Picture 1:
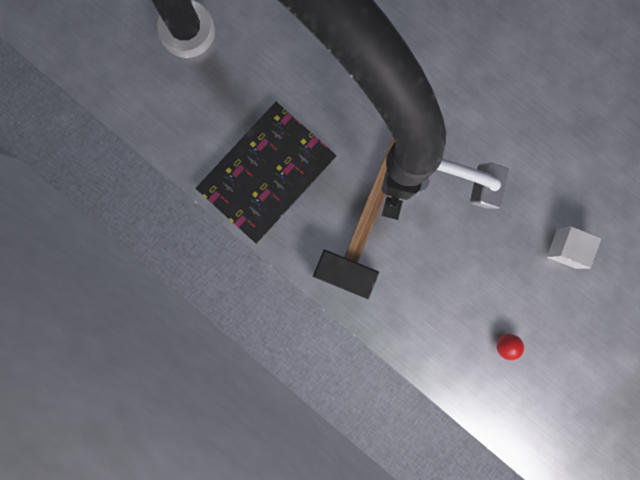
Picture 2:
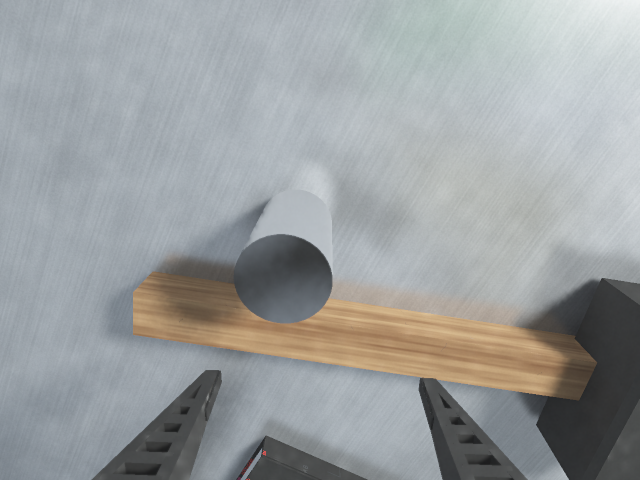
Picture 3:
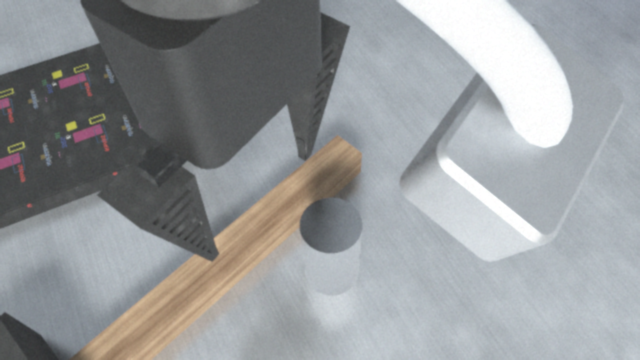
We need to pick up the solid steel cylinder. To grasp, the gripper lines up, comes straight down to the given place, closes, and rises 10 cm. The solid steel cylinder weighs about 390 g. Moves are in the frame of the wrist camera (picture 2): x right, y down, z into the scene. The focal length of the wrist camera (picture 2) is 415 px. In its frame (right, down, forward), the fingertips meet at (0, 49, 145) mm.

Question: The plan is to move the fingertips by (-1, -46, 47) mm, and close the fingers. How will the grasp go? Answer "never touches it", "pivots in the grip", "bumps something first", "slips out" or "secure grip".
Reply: secure grip

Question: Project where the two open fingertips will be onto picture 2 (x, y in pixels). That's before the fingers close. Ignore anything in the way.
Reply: (243, 243) and (392, 248)

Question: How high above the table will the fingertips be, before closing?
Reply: 3 mm

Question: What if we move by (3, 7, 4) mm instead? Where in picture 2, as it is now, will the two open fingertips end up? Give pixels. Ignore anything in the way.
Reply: (231, 393) and (424, 400)

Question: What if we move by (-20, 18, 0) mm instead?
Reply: (164, 428) and (361, 436)
